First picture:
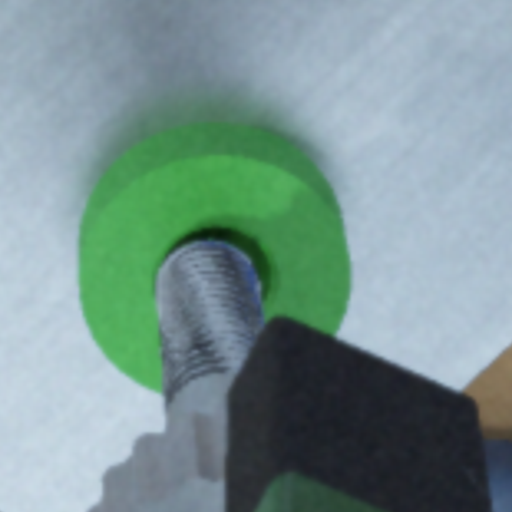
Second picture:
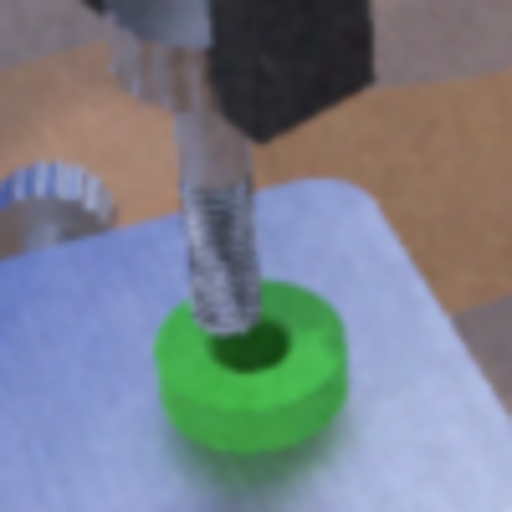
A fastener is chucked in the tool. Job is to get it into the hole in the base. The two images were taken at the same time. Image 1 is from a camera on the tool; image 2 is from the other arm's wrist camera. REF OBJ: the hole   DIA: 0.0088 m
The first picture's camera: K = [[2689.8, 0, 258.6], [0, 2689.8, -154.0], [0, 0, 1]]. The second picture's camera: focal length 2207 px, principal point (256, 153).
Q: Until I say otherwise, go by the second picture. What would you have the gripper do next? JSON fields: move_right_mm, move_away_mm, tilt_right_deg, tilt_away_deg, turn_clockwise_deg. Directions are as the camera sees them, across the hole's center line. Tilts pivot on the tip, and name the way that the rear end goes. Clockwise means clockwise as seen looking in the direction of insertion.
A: {"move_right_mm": 2.2, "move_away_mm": -0.4, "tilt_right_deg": -1, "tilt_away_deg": 0, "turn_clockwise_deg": 0}
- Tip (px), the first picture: (207, 284)
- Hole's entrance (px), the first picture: (215, 281)
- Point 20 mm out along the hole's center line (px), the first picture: (228, 410)
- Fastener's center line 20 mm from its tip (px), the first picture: (221, 421)
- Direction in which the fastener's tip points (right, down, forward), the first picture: [-0.07, -0.32, 0.95]
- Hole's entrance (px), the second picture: (250, 342)
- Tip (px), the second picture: (227, 312)
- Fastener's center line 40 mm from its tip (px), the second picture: (202, 8)
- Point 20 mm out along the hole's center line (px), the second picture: (235, 201)
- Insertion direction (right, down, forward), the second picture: [0.07, 0.79, 0.61]
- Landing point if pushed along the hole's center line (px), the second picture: (230, 342)
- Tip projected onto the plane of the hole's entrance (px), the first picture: (204, 258)
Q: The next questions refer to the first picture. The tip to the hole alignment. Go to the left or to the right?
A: Right
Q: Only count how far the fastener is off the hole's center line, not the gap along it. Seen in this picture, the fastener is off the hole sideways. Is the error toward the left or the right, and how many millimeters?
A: Toward the left, 0.6 mm
